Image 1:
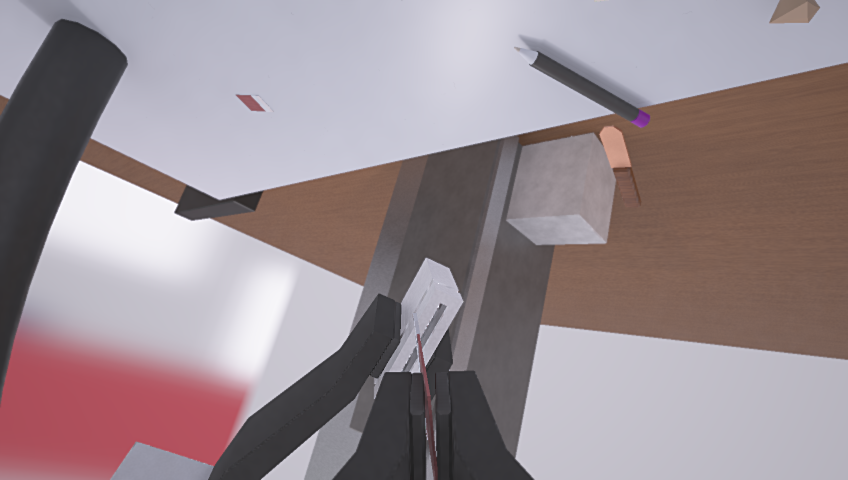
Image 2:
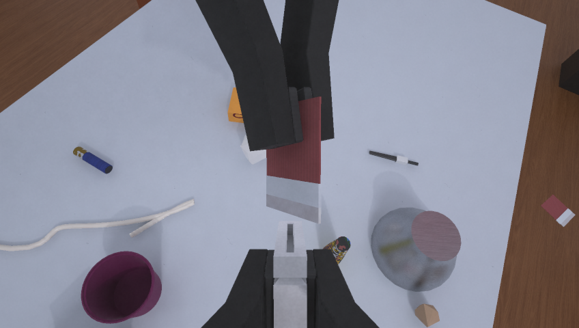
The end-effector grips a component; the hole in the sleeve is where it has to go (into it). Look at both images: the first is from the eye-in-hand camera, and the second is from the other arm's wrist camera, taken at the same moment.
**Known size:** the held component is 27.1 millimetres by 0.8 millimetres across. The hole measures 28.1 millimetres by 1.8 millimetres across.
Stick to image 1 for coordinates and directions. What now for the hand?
Twist the component 33° clockwise, as seen from its tail end. Then push it straight in.
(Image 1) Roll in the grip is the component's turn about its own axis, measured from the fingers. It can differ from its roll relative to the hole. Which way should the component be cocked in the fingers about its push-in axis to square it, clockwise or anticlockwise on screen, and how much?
clockwise, 4°
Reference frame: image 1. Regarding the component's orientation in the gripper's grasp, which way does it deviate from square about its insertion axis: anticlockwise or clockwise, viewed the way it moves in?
Anticlockwise
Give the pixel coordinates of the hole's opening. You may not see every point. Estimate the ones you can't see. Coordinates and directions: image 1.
[417, 351]
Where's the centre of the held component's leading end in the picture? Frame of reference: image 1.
[420, 364]
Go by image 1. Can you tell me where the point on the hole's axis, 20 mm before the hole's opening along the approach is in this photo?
[425, 400]
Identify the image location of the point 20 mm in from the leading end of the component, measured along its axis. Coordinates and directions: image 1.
[428, 419]
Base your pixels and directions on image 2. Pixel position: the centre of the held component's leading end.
[290, 213]
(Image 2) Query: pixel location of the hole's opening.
[290, 235]
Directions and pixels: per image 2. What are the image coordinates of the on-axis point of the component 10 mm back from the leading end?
[290, 178]
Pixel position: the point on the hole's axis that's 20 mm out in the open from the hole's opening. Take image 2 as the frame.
[290, 165]
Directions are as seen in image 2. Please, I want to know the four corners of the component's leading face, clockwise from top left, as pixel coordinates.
[266, 206], [269, 206], [320, 223], [317, 223]
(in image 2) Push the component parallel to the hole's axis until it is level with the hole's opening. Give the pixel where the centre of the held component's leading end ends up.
[290, 235]
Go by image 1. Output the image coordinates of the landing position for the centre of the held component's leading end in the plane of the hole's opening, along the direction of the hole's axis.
[417, 350]
